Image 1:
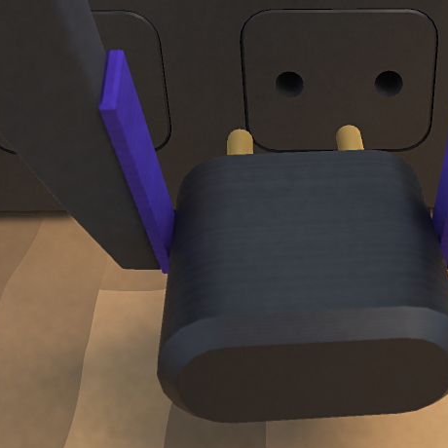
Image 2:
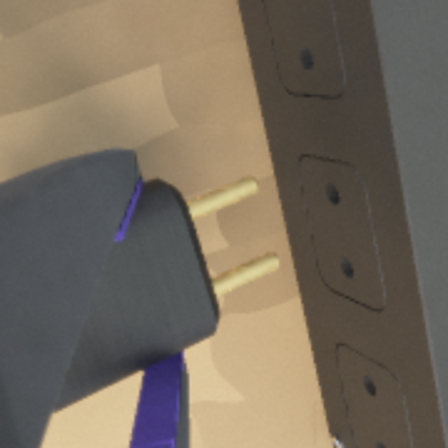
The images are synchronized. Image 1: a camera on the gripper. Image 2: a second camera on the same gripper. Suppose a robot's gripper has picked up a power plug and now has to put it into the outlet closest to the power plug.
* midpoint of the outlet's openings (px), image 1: [339, 84]
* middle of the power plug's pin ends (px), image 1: [294, 137]
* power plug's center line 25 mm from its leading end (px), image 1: [301, 214]
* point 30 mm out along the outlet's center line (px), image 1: [343, 164]
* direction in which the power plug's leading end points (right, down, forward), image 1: [-0.08, -0.60, 0.79]
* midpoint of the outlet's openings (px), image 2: [339, 231]
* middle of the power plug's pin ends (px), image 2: [265, 221]
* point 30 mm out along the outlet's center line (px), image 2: [229, 274]
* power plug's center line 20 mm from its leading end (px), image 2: [189, 255]
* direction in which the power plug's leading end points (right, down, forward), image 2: [0.86, -0.37, 0.36]
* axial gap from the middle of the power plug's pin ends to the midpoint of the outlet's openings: 18 mm
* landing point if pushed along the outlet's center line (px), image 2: [330, 198]
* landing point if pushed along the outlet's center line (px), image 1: [295, 91]
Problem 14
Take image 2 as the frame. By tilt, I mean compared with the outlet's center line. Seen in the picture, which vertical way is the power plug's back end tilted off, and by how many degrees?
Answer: Down, 3.5°
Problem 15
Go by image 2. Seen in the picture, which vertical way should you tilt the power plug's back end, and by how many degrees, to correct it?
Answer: Up, 3.5°
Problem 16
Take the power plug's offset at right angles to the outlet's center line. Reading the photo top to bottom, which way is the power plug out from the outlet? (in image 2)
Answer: Toward the top
